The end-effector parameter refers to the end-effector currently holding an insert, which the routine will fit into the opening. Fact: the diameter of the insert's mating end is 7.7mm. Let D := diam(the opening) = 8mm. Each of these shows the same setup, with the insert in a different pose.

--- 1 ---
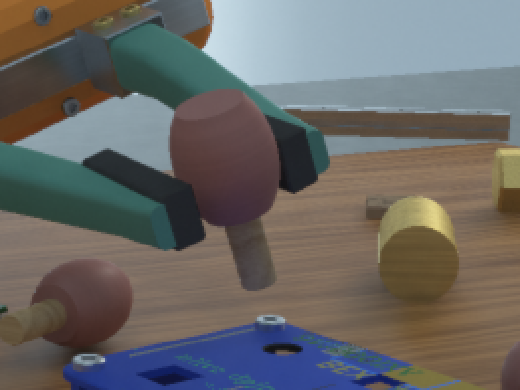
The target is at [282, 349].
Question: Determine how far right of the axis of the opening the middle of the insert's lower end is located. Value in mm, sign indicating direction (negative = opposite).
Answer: -5
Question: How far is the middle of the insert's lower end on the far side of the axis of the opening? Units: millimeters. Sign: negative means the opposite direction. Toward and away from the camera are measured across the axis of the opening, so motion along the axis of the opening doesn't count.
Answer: -3
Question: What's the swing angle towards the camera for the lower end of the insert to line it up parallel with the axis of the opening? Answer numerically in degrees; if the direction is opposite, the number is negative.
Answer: 12
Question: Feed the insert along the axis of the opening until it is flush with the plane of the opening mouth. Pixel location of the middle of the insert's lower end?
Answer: [259, 353]

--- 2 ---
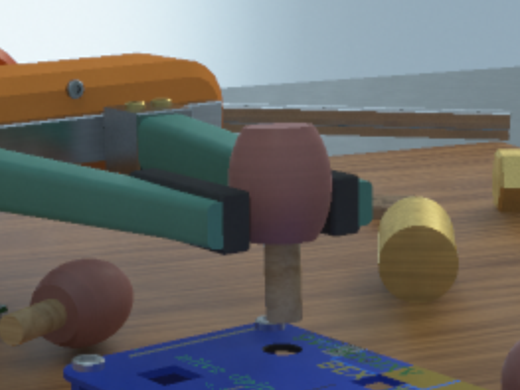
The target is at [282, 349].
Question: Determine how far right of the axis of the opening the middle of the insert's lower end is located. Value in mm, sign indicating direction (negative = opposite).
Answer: 0
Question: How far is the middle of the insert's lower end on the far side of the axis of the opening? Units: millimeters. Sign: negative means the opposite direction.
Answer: -1
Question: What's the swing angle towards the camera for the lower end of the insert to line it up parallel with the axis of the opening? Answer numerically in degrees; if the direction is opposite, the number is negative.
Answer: -5
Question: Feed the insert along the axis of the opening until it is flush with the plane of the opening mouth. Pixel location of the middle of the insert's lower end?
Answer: [284, 351]

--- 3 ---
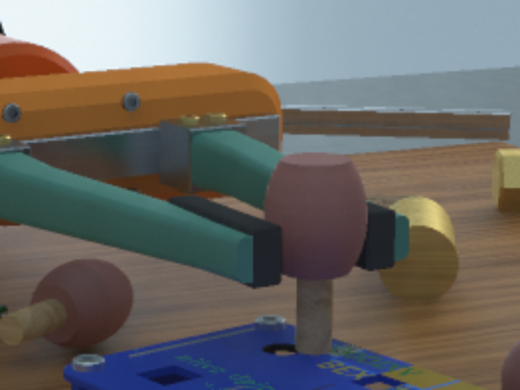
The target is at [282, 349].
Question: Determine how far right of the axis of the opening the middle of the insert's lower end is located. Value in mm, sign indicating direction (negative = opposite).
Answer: 7
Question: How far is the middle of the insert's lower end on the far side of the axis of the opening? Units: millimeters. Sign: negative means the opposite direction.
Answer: -1
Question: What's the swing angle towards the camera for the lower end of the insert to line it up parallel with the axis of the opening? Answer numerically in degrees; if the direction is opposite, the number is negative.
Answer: 0
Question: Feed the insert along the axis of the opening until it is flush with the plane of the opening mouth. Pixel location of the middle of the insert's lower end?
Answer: [314, 350]

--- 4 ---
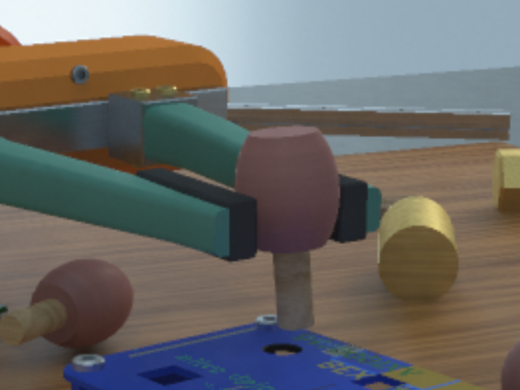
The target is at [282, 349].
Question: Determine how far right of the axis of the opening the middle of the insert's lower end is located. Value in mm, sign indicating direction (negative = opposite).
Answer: 3
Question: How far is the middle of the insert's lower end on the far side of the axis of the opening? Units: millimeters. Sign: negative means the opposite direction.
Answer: -4
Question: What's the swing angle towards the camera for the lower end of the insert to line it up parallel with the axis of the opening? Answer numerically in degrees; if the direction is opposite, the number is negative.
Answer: -2
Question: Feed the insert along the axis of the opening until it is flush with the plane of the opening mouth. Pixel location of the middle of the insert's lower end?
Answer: [295, 354]

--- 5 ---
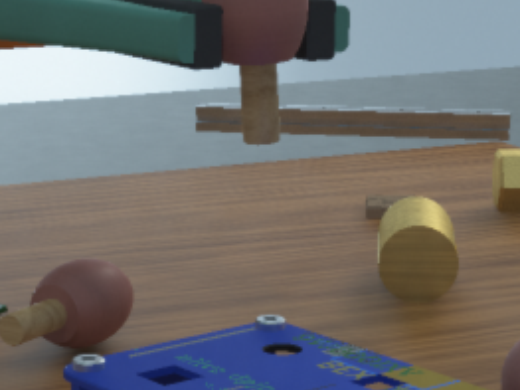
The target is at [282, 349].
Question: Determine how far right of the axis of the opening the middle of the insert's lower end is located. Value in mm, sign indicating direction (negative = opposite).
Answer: -4
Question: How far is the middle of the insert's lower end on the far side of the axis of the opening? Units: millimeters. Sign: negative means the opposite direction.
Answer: 1
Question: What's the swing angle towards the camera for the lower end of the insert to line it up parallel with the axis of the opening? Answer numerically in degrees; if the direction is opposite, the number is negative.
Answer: 2
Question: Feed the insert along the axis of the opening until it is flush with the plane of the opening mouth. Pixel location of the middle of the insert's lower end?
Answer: [261, 347]

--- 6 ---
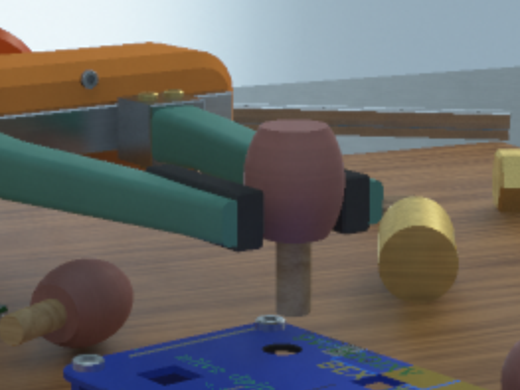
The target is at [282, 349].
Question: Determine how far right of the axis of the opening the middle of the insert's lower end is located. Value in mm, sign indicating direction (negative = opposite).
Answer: 2
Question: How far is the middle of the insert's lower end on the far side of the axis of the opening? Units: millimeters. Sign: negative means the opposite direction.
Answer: 11
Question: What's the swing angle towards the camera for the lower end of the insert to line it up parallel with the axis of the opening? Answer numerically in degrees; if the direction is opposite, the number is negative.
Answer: 1
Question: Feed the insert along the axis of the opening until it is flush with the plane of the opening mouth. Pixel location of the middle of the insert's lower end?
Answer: [293, 335]

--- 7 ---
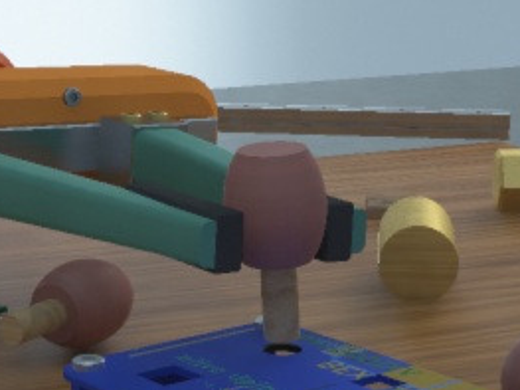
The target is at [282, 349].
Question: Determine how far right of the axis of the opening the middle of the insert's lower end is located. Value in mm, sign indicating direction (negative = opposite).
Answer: 0
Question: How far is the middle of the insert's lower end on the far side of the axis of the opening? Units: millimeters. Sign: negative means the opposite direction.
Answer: 0
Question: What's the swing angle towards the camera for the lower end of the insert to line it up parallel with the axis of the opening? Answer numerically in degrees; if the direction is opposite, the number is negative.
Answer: 2
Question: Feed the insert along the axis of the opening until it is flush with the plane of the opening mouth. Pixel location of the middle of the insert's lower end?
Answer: [282, 349]

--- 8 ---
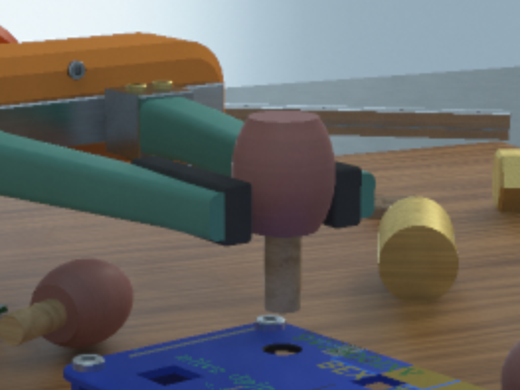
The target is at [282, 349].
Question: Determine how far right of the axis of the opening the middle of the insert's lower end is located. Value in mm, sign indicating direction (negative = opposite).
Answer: 0
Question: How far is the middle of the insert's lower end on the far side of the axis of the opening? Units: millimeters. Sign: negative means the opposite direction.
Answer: 0
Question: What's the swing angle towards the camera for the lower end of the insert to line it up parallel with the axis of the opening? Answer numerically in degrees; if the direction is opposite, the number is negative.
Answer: 0
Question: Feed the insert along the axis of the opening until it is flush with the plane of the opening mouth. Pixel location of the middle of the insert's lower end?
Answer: [282, 349]
